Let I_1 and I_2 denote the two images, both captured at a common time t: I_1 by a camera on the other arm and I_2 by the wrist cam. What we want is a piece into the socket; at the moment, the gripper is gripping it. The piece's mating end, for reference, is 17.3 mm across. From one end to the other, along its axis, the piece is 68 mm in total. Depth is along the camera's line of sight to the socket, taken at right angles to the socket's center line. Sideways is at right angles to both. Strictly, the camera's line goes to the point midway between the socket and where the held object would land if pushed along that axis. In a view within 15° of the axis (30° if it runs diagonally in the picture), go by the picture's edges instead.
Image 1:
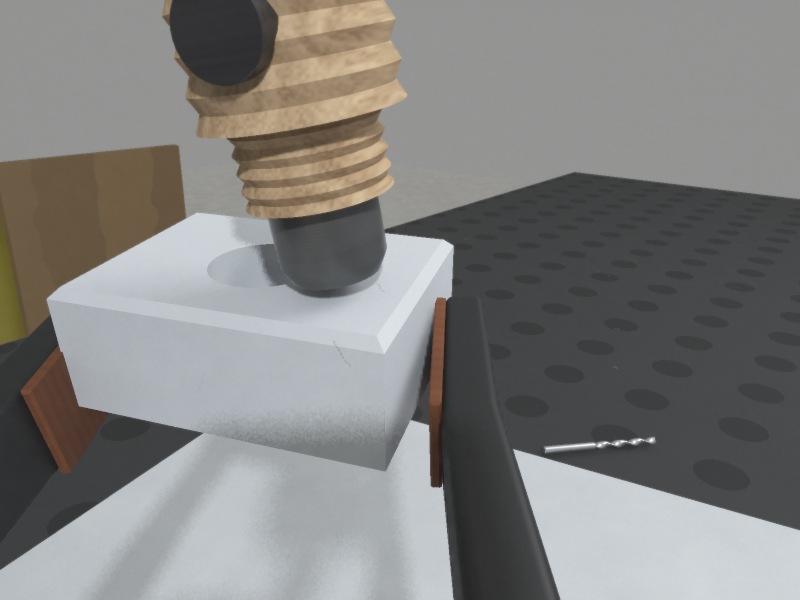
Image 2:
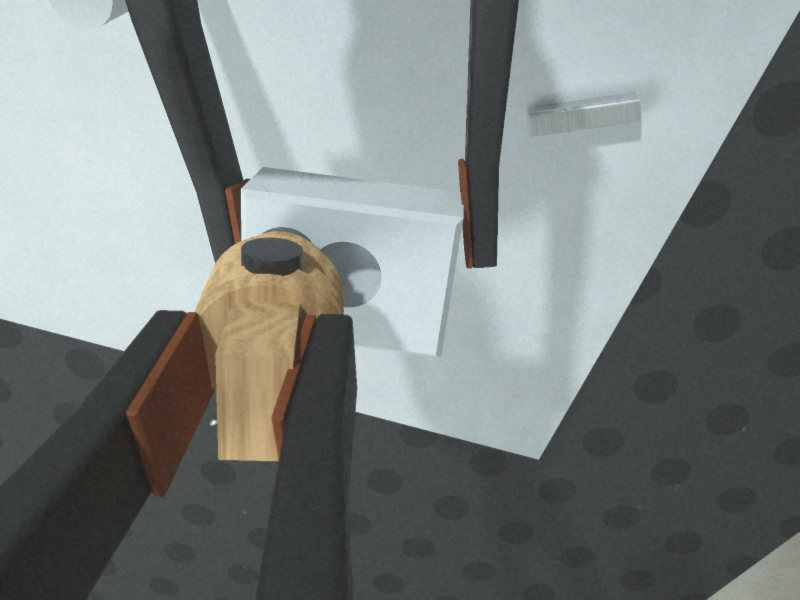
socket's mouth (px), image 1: (264, 264)
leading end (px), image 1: (337, 271)
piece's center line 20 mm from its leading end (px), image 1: (310, 147)
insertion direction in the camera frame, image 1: [0.00, 0.90, 0.44]
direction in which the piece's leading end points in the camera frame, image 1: [0.16, 0.90, 0.40]
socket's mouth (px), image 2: (345, 275)
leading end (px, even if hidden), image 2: (284, 254)
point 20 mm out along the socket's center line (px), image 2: (332, 309)
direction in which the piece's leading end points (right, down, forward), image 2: [-0.08, -0.46, 0.89]
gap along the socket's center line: 3.0 mm
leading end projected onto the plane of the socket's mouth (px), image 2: (287, 249)
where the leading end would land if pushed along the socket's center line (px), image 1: (337, 287)

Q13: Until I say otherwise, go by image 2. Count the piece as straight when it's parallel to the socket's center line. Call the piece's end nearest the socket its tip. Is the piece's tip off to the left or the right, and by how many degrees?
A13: The left, 8.6°

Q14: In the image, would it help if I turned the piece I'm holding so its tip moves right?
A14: Yes

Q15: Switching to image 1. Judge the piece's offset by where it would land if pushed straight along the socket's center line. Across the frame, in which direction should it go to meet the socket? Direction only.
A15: left
